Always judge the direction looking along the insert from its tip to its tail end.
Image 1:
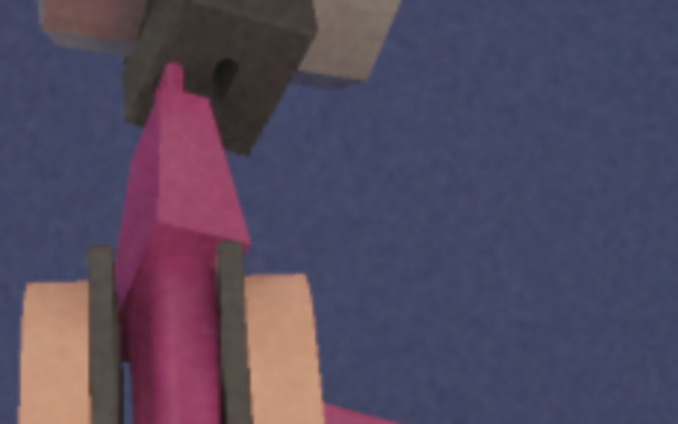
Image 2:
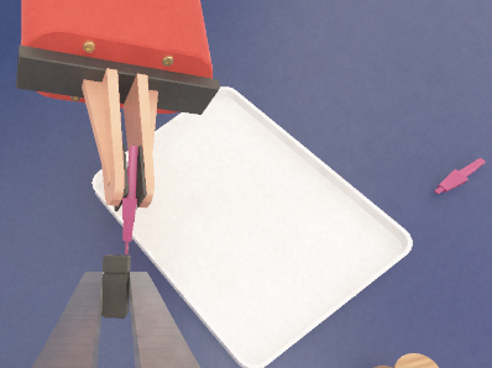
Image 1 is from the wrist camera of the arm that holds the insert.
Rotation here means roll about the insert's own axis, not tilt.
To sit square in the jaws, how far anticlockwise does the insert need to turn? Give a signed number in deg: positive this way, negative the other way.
-19.7
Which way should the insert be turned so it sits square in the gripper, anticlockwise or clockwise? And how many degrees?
clockwise, 19.7°
